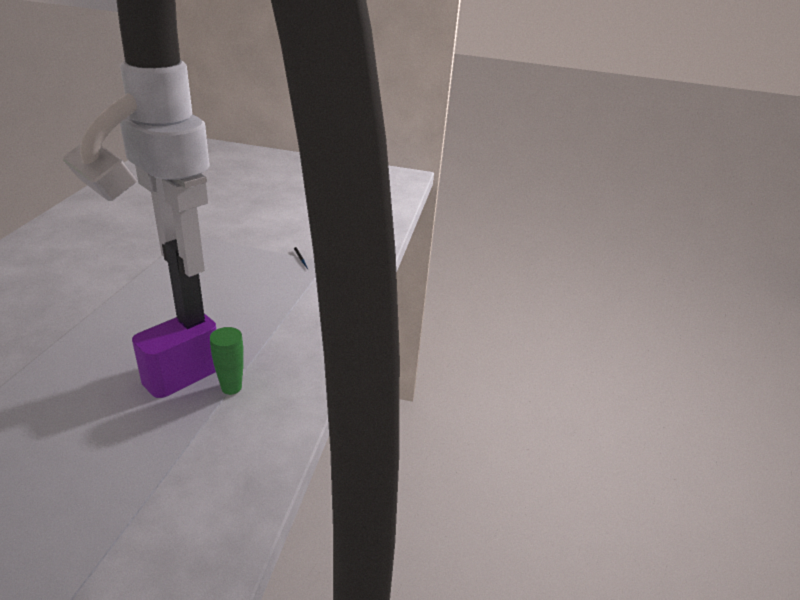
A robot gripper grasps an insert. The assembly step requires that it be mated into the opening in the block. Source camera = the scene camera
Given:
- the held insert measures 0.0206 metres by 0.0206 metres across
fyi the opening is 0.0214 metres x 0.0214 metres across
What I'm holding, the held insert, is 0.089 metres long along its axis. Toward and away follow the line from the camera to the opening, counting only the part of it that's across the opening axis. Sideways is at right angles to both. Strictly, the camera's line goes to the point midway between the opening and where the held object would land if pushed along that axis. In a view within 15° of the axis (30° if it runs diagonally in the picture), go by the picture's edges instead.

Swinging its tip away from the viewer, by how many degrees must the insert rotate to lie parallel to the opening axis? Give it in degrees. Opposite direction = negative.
0
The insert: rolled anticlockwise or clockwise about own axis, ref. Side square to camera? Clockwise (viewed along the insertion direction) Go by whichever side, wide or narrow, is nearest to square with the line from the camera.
Anticlockwise
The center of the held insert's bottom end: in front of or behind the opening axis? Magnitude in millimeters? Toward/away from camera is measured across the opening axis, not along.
0 mm
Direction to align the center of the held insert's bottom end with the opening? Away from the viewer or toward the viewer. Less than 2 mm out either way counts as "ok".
ok
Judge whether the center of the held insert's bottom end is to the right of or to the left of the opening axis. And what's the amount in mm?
0 mm
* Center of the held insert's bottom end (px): (190, 318)
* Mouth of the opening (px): (191, 320)
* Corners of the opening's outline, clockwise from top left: (176, 320), (195, 312), (205, 321), (187, 329)
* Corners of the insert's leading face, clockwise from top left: (176, 317), (194, 310), (205, 319), (187, 326)
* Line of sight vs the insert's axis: 55°
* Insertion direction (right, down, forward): [-0.07, 0.82, 0.56]
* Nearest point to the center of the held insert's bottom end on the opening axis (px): (190, 318)
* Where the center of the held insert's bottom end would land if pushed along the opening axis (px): (191, 320)
